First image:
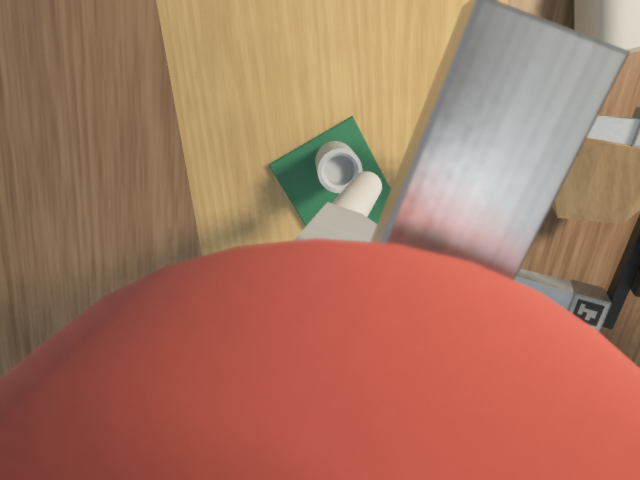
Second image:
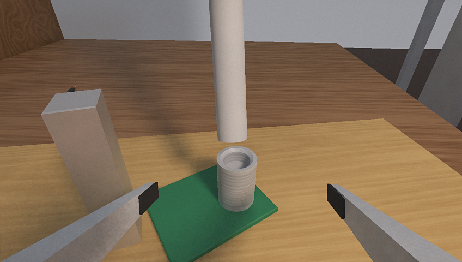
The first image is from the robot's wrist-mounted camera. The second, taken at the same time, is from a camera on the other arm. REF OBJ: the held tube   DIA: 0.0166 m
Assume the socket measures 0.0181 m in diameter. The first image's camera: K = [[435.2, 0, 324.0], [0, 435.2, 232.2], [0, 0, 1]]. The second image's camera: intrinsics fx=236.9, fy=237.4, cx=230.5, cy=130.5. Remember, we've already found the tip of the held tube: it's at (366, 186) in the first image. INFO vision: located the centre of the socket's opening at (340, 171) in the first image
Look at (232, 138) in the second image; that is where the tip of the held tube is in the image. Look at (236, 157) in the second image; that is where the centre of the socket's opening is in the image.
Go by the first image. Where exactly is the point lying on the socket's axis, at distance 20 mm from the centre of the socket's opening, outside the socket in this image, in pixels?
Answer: (343, 177)
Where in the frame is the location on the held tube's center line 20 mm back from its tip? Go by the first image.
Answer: (360, 195)
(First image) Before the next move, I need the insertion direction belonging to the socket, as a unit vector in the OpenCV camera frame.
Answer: [-0.05, -0.32, 0.95]
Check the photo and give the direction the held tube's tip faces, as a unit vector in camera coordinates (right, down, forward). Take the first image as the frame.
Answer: [0.26, -0.33, 0.91]
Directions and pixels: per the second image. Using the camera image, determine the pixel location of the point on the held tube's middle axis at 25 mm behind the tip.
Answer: (230, 93)
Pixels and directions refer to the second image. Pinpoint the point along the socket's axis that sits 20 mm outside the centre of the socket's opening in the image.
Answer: (237, 132)
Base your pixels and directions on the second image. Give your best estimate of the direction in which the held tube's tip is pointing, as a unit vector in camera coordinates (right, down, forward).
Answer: [0.05, 0.97, 0.26]
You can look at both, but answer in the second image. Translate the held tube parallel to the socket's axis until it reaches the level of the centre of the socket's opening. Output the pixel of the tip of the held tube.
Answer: (232, 170)
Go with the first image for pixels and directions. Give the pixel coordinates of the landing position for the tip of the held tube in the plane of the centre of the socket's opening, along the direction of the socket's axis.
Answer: (360, 177)
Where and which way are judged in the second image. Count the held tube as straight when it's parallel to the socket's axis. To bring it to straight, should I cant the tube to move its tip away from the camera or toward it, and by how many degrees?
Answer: Tip away from the camera, 18°
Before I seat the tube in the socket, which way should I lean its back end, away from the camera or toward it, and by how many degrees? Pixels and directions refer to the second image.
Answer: Toward the camera, by 18 degrees.
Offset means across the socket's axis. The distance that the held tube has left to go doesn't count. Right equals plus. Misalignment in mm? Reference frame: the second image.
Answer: -2.8 mm
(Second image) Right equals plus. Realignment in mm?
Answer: 2.8 mm
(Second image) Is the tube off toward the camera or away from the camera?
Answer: toward the camera
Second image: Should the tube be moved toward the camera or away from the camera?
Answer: away from the camera
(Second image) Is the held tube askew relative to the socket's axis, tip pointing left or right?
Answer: right
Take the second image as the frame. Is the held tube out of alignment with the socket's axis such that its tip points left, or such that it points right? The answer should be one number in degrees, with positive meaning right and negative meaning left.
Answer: +3
